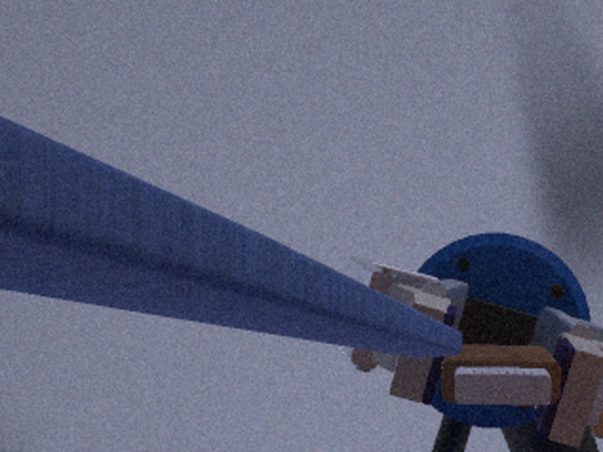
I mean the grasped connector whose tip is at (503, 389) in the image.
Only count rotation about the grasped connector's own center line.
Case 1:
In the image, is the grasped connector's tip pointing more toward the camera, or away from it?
toward
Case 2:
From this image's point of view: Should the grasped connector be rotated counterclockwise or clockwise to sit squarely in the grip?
clockwise
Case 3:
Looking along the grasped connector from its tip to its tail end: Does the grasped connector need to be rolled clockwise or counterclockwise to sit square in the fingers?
clockwise
